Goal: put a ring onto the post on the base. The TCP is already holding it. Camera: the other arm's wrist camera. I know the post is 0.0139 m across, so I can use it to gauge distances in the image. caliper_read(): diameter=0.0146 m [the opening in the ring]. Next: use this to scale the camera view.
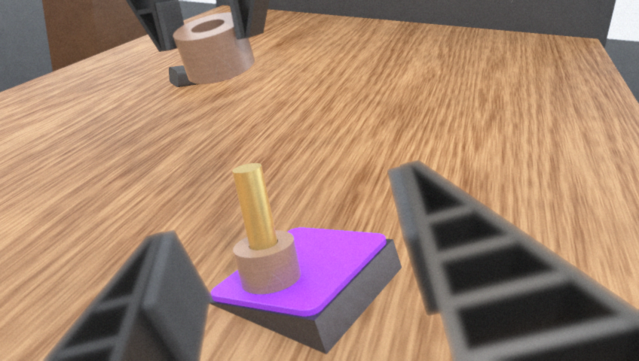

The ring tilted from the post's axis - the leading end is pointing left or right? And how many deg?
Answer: 5° right
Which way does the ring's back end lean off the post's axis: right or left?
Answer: left
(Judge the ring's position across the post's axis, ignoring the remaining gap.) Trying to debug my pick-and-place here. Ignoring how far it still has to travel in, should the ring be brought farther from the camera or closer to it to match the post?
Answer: Farther
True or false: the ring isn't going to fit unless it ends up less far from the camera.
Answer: False
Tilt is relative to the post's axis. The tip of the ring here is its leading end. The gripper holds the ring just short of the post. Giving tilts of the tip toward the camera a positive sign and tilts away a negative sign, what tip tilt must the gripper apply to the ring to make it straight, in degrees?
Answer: +13°
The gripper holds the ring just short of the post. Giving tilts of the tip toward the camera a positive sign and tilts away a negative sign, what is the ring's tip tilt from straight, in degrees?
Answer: -13°
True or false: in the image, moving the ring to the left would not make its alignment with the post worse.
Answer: False
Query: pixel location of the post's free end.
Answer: [246, 168]
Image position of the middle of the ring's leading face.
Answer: [221, 68]
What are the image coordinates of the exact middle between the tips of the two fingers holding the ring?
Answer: [211, 42]
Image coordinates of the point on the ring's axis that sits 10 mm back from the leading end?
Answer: [214, 47]
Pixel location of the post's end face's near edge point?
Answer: [247, 172]
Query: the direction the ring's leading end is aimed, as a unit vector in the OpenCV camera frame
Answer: [0.22, 0.82, 0.53]
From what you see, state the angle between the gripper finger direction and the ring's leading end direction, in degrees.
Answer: 15
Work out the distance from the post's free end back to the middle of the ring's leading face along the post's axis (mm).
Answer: 47.6
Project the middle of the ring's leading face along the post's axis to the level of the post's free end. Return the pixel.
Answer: [244, 171]
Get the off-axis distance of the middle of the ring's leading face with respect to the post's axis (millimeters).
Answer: 4.4
